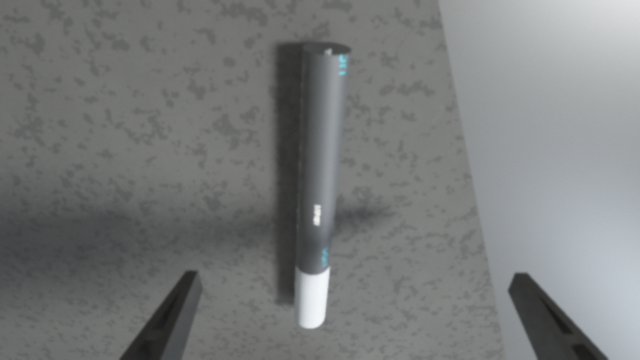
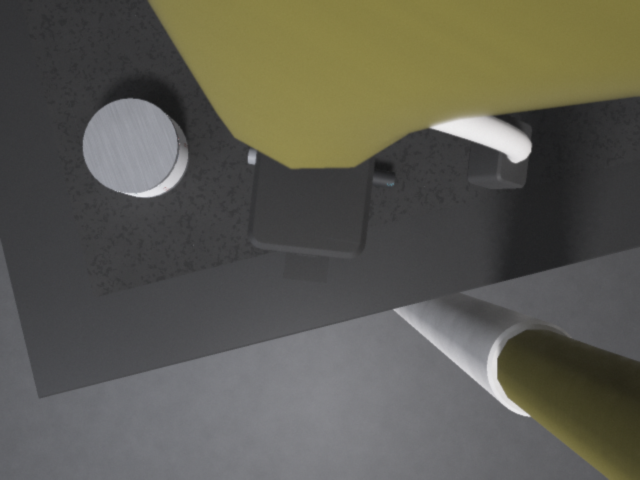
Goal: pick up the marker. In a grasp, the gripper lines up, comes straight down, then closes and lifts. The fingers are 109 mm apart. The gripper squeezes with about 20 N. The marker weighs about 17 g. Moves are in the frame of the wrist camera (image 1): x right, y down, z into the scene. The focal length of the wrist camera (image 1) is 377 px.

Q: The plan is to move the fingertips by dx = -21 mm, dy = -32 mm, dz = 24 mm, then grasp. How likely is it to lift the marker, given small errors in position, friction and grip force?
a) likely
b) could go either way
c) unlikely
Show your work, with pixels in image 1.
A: Open fingertips: (169, 188) and (431, 189)
Their height above the table: 7 mm
Way in: clear.
The fingers overlap it by 9 mm from their tips.
Width at the pads: 15 mm
Once gripped, the pads press on it head-on.
Weight: about 17 g
Center of mass: (316, 214), 13 mm horizontally from the middle of where it's gripped
The pads can hold that.
Answer: a

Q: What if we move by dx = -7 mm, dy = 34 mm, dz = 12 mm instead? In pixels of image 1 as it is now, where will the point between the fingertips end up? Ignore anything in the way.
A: (332, 359)
